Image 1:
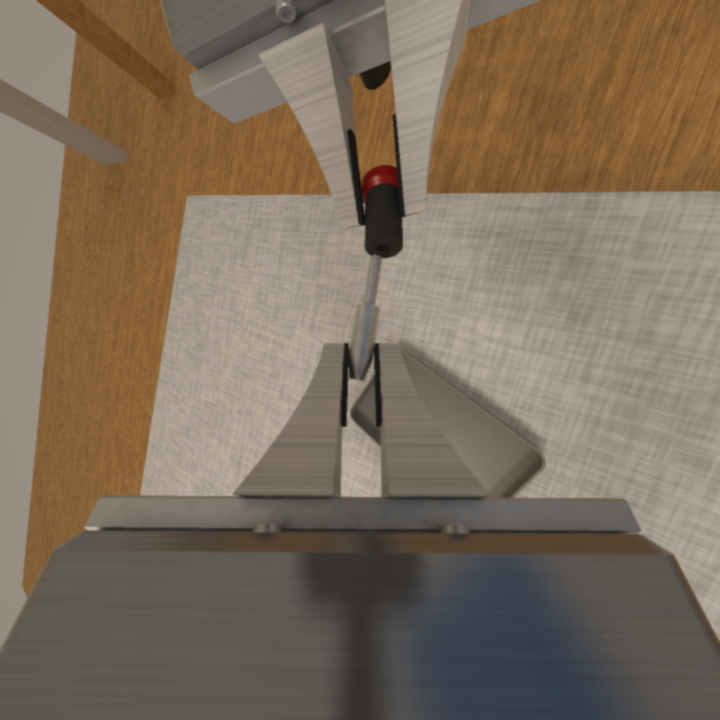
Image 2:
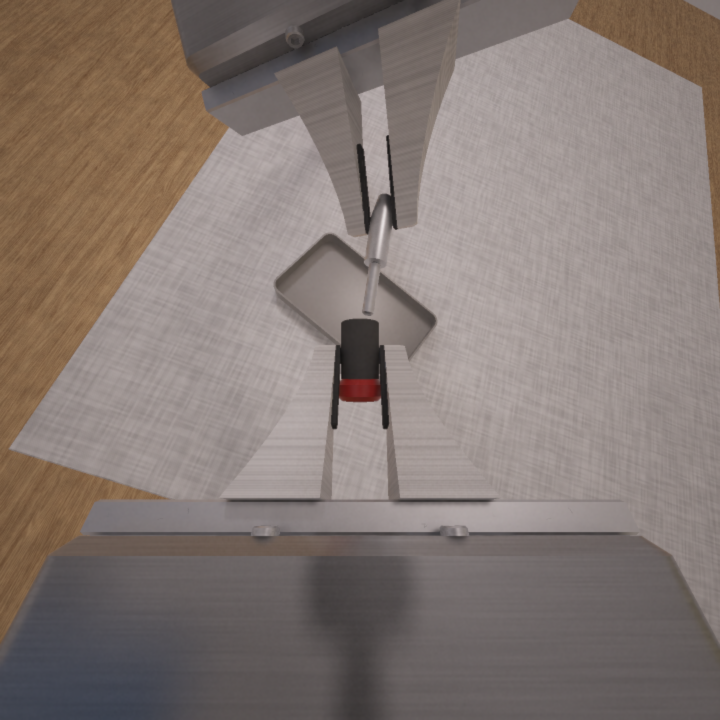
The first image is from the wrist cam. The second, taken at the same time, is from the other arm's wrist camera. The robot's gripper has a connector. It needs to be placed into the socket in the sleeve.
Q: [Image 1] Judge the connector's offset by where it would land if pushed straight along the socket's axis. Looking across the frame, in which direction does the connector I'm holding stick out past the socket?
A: To the left.
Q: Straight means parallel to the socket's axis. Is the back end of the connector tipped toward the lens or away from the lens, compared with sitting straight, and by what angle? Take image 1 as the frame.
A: Away from the lens, 3°
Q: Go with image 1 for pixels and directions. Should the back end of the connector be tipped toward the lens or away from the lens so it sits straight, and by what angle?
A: Toward the lens, 3°
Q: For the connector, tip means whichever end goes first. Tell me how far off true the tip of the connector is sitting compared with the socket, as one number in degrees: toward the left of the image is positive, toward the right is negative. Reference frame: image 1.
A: -8°
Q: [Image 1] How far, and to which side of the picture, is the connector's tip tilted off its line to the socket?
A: 8° to the right
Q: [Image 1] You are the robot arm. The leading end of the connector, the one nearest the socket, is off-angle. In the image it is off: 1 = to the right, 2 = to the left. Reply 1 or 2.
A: 1
